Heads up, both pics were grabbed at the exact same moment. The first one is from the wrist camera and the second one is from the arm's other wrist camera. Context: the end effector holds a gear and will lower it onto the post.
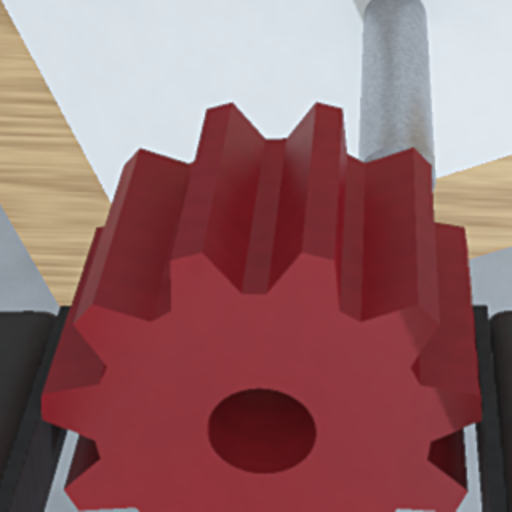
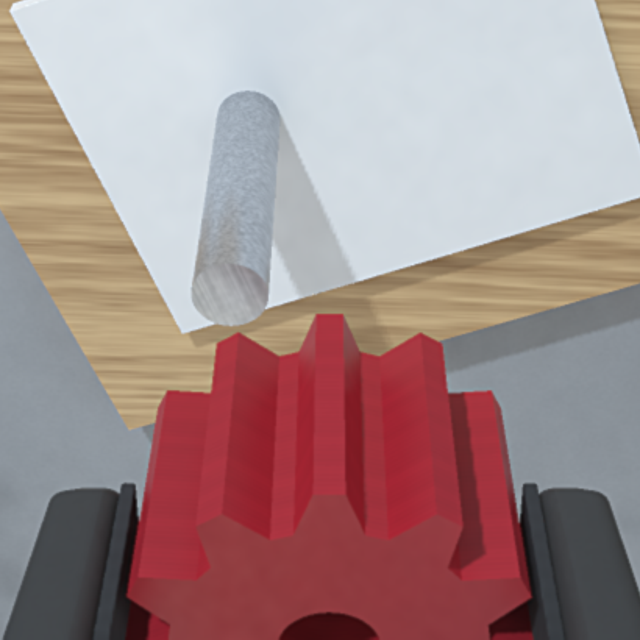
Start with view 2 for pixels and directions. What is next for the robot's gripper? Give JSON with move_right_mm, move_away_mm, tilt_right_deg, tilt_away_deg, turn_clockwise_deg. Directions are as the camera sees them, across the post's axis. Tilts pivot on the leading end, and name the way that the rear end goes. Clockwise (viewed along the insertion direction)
{"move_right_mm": -11.4, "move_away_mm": -3.7, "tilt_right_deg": 0, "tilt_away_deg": 0, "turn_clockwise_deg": 0}
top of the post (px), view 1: (396, 179)
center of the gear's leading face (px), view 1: (281, 260)
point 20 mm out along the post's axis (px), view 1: (397, 296)
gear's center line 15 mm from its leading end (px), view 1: (269, 368)
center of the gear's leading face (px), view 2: (329, 456)
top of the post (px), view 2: (229, 295)
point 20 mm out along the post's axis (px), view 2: (216, 421)
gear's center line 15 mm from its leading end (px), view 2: (329, 577)
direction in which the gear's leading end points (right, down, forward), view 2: [0.00, -0.46, 0.89]
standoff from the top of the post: 20.2 mm
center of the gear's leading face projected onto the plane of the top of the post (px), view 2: (329, 326)
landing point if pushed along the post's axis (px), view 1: (294, 146)
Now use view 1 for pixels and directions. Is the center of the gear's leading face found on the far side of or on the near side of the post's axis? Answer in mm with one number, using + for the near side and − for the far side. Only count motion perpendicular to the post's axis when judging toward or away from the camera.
3.6
